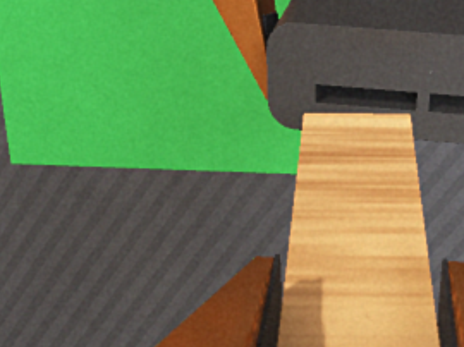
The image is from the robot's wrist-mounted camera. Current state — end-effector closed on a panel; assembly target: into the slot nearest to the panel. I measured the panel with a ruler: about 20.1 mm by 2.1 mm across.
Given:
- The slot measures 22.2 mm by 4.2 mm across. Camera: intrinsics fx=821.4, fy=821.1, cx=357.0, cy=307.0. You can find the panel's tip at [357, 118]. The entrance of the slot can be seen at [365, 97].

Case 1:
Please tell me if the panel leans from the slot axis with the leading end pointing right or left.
Left
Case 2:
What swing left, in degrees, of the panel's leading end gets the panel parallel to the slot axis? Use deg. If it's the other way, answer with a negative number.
-6.2
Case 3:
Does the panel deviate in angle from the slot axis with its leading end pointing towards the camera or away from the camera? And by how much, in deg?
0.0°
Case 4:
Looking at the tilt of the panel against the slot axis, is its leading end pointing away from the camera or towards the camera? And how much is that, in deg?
0.0°
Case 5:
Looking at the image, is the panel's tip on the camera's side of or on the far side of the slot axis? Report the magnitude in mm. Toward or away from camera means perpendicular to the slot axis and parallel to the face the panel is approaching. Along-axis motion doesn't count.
Camera's side, 5.1 mm
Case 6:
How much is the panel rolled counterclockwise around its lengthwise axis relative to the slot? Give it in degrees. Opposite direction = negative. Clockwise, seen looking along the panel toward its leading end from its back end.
1.6
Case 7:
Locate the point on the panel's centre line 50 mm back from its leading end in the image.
[358, 268]
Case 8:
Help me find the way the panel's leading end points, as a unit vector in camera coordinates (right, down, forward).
[0.00, -0.61, 0.79]
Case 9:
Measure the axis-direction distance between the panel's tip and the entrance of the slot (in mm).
23.2 mm
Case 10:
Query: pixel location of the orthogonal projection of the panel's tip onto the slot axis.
[354, 143]
